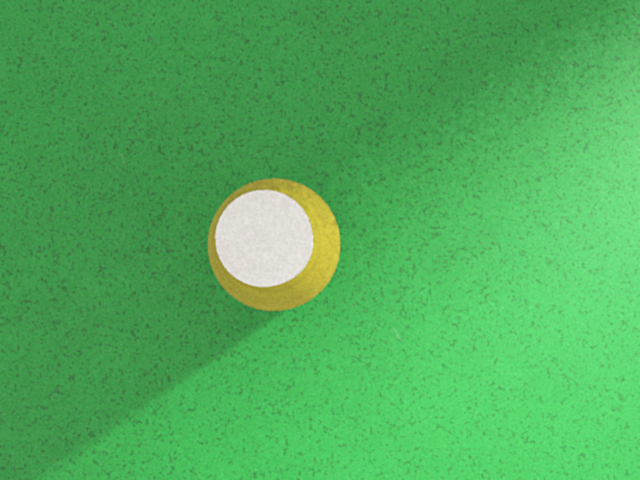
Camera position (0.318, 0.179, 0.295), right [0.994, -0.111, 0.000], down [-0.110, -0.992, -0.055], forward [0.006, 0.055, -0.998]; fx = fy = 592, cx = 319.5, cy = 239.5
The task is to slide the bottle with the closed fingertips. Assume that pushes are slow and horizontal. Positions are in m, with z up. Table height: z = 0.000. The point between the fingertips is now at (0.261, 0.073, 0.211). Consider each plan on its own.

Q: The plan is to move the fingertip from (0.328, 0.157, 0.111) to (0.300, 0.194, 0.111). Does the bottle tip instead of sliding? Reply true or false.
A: true

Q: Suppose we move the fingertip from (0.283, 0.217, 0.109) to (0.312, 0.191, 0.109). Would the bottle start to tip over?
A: Yes
